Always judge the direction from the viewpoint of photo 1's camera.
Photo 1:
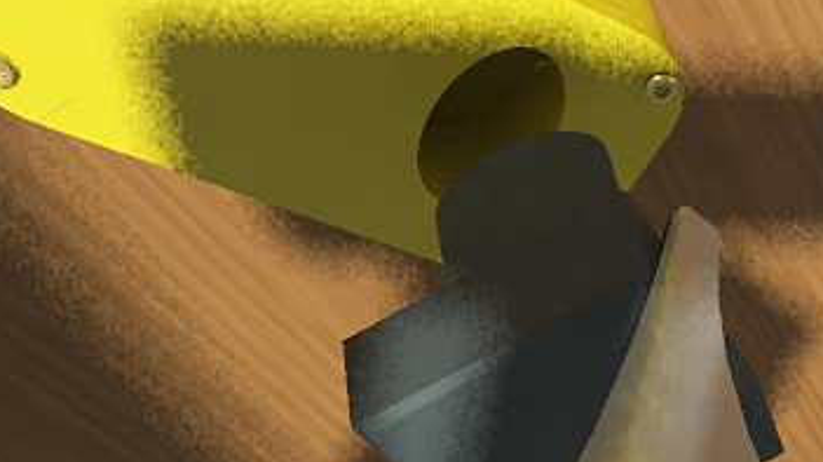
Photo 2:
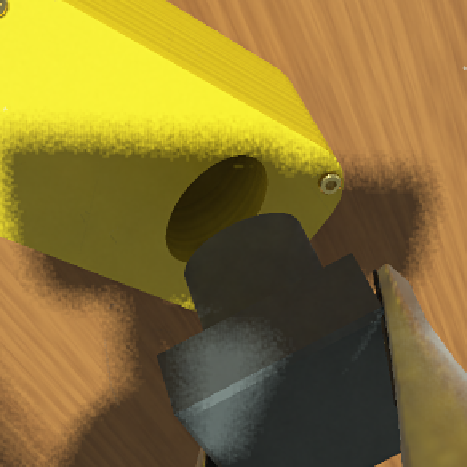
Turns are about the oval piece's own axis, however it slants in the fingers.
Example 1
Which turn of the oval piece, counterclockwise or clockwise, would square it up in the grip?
counterclockwise

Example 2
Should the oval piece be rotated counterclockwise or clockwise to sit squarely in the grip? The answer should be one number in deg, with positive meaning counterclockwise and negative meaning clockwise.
24
